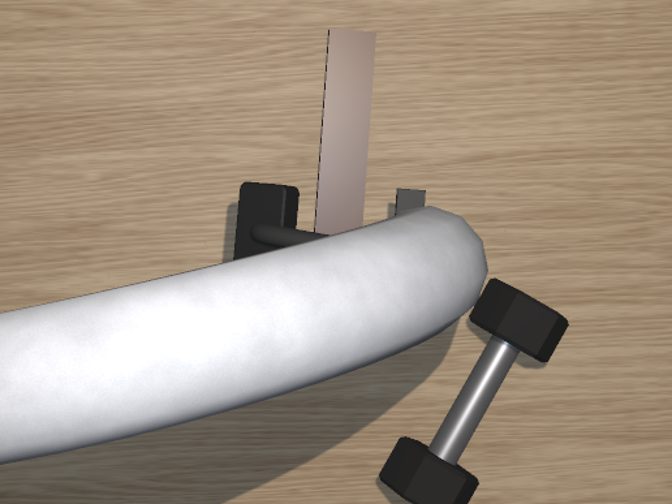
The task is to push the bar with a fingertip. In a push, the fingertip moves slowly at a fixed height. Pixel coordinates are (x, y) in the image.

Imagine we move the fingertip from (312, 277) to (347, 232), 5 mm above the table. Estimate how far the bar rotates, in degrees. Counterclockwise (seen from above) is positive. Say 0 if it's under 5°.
8
